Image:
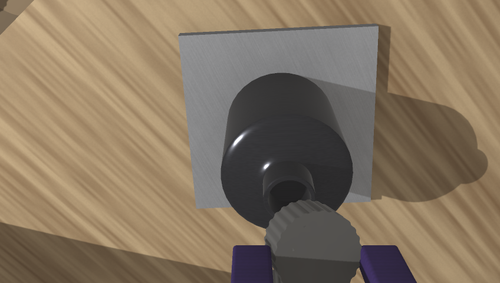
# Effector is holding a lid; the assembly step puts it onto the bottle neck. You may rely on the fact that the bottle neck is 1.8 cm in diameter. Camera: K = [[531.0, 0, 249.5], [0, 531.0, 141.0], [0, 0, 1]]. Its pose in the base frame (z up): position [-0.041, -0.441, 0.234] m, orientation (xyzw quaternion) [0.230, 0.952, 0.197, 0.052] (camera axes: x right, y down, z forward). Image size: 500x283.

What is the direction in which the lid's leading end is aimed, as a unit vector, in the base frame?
[0.30, 0.18, -0.94]

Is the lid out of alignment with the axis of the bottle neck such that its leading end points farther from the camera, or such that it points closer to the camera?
Farther

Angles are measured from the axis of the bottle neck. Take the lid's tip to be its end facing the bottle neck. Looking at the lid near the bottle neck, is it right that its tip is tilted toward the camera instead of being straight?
No

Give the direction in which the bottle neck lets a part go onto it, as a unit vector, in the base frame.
[0.00, 0.00, -1.00]

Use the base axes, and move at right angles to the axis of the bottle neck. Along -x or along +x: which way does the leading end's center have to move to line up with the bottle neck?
+x

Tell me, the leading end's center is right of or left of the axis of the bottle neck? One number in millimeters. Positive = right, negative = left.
2.9

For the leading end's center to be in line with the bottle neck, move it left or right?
Left

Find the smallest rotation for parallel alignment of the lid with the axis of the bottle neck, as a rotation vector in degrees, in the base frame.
[-11, 18, 0]

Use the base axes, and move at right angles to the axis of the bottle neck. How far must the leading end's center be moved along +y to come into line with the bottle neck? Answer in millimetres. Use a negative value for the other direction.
0.3

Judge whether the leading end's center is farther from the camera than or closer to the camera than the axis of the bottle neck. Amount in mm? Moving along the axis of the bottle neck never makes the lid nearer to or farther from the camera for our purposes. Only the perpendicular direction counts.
1.3 mm closer

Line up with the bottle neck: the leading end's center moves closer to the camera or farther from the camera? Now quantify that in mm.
1.3 mm farther

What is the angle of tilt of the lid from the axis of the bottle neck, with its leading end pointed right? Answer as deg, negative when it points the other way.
-13

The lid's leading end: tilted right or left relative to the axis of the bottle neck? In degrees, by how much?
13 deg left
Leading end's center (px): (304, 240)
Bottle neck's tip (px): (289, 199)
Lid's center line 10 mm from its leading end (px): (314, 250)
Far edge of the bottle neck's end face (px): (292, 221)
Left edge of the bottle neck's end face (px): (263, 202)
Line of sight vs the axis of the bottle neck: 30 deg
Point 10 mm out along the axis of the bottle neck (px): (291, 214)
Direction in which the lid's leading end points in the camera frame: [-0.18, -0.10, 0.98]
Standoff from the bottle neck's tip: 27.0 mm
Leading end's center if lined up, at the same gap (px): (295, 244)
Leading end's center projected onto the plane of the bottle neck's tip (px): (297, 195)
